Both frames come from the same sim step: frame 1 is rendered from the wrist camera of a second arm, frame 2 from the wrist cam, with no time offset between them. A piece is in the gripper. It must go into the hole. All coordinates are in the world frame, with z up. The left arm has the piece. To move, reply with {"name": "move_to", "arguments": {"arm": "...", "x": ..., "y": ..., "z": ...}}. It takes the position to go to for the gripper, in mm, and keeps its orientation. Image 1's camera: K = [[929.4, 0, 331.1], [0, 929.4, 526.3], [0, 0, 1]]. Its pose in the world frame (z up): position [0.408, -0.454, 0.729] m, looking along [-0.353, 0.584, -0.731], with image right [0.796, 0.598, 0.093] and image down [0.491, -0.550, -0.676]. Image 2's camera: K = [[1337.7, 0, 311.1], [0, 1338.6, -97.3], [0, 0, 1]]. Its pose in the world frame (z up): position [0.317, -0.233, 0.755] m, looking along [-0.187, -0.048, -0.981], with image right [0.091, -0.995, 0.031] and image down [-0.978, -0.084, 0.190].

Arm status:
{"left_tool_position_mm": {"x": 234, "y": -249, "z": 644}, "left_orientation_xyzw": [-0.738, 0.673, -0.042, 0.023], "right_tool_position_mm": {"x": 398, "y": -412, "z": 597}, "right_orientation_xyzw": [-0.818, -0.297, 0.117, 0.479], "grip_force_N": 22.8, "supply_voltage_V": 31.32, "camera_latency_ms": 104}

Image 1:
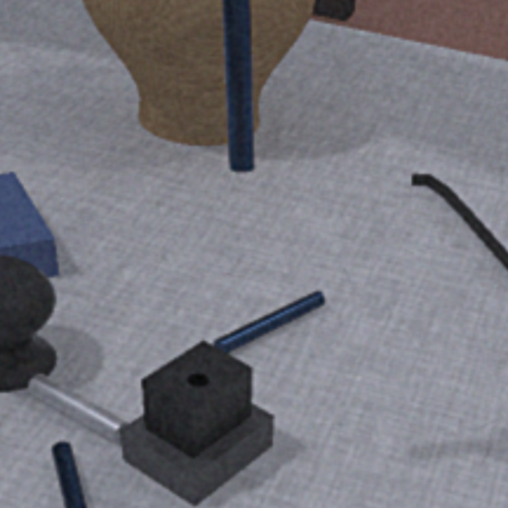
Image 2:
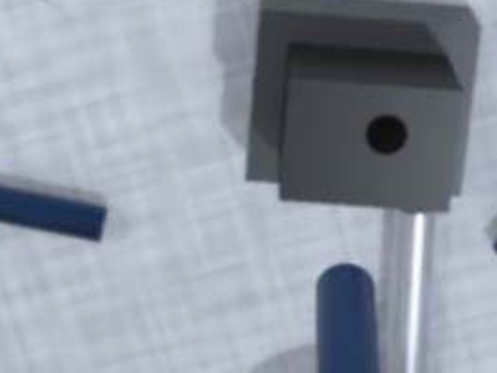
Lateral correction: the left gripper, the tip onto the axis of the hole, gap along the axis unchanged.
{"name": "move_to", "arguments": {"arm": "left", "x": 227, "y": -262, "z": 644}}
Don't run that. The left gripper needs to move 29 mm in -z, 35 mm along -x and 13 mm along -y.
{"name": "move_to", "arguments": {"arm": "left", "x": 199, "y": -262, "z": 615}}
